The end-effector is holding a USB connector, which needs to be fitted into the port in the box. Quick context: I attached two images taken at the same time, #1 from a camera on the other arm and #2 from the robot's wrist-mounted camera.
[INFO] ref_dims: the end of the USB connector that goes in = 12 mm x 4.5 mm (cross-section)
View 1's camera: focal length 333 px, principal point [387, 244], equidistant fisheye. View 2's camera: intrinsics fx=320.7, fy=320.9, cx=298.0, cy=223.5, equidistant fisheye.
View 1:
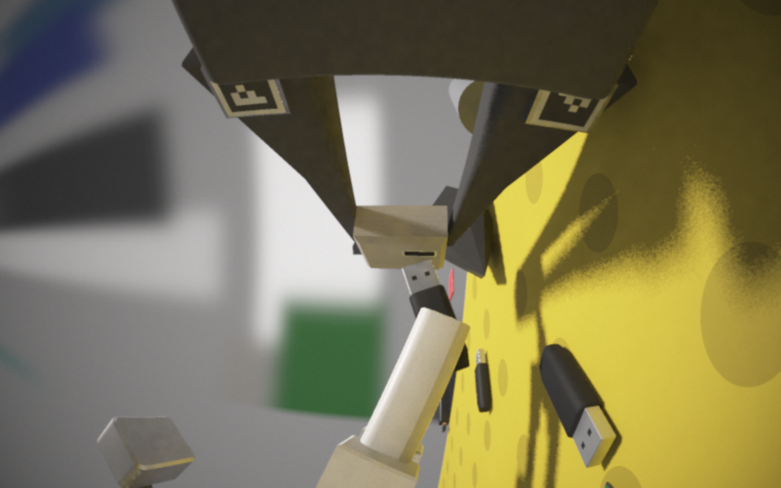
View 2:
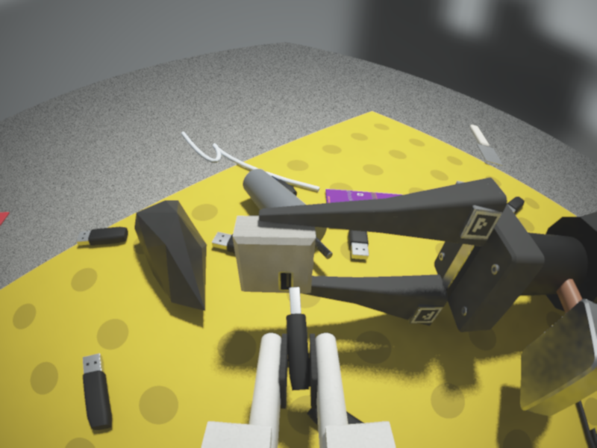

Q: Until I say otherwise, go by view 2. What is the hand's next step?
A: Swing the USB connector's rear end 4 degrees left and 20 degrees to the near side, pivoting on its tip. Shift the USB connector 3.9 mm left and 0.9 mm to the far side. Then slide it straight in.

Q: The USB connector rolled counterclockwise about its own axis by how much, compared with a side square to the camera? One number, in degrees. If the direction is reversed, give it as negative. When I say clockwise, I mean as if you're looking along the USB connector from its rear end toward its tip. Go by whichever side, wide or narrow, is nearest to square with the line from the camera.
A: -1
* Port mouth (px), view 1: [419, 253]
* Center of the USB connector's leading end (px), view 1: [416, 265]
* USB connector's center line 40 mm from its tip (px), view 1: [450, 360]
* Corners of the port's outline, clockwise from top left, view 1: [404, 251], [434, 251], [434, 256], [404, 255]
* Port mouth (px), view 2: [285, 281]
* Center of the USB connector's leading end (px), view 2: [294, 291]
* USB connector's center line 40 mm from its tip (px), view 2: [299, 380]
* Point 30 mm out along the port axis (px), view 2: [284, 337]
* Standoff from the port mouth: 6.6 mm
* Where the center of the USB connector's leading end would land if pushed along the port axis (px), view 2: [294, 280]
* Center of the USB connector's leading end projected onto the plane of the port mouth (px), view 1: [417, 250]

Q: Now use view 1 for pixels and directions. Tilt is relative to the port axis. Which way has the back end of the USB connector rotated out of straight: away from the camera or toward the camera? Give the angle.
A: Toward the camera, 5°

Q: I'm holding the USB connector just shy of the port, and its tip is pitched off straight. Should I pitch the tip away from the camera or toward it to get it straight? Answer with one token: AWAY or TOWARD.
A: TOWARD

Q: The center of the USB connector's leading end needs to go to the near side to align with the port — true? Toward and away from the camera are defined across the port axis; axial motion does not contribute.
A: No

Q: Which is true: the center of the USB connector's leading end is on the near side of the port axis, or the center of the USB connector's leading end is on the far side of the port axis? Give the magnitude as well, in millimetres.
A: Near side, 3.9 mm
